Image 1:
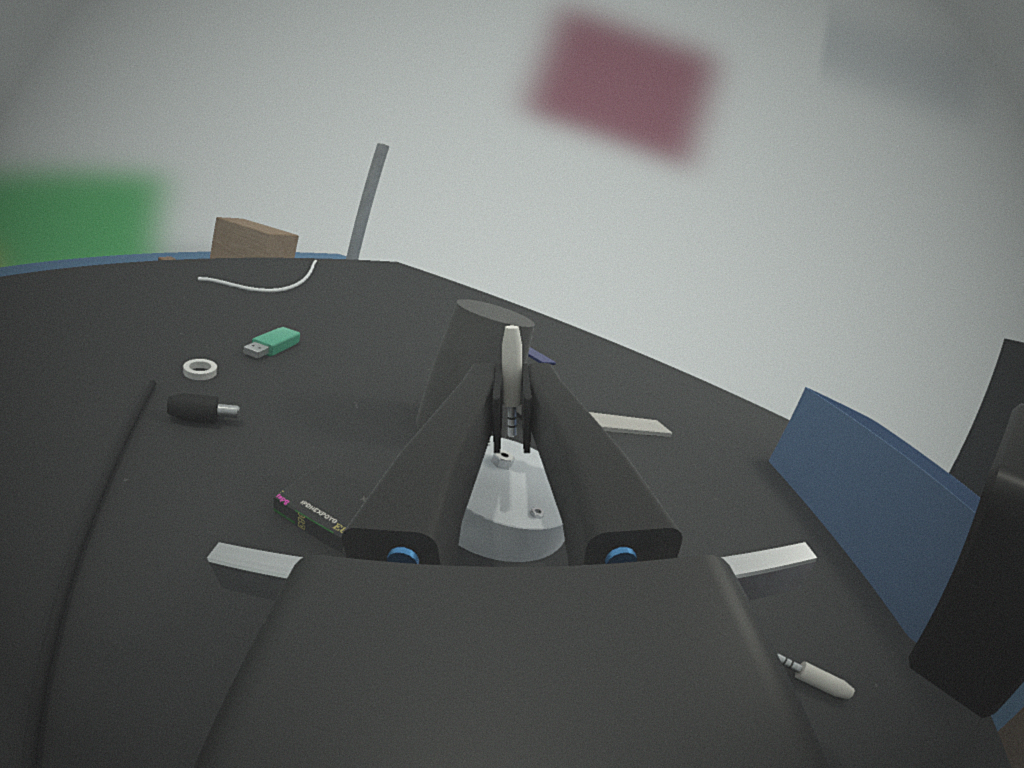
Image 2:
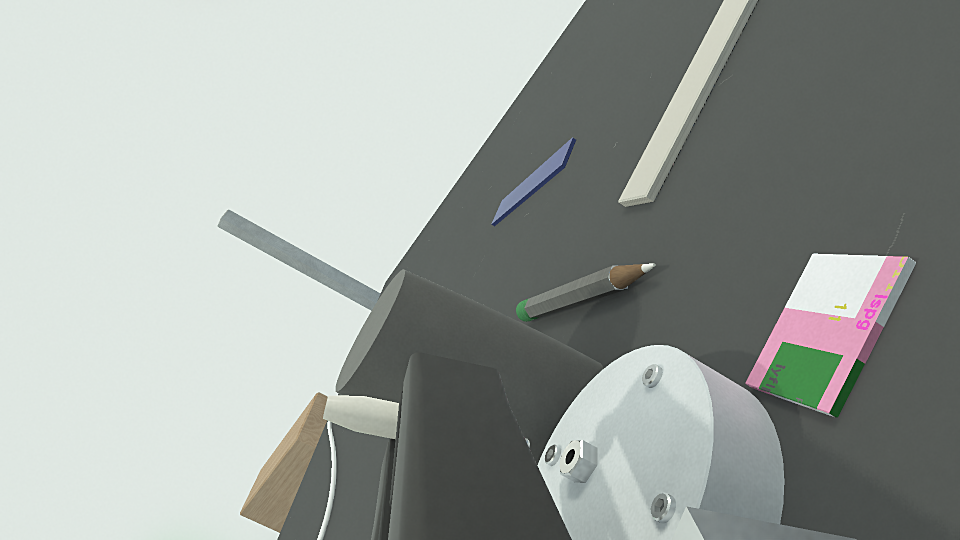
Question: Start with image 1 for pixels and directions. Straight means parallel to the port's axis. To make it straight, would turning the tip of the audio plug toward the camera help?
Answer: Yes

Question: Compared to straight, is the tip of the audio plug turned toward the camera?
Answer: No

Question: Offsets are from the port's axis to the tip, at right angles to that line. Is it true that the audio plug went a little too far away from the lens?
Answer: No

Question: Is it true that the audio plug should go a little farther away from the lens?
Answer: Yes

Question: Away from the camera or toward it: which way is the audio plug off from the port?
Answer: toward

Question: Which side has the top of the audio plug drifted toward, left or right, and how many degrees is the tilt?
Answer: Left, 17°

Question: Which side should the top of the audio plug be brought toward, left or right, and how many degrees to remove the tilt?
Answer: Right, 17°
